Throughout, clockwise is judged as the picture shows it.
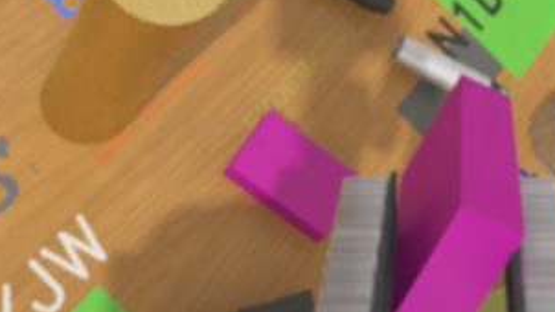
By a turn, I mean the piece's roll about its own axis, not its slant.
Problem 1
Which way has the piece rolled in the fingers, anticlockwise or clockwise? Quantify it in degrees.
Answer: 28° clockwise
